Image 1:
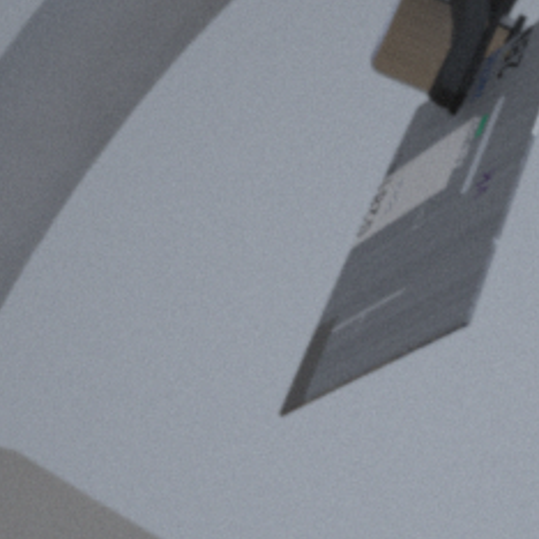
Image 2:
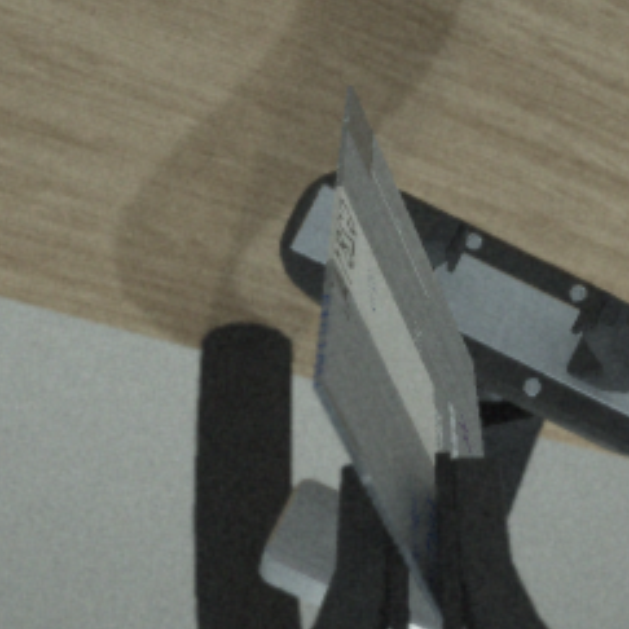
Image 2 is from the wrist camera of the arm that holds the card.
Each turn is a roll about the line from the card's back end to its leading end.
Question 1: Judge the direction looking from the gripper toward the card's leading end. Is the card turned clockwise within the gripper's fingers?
no
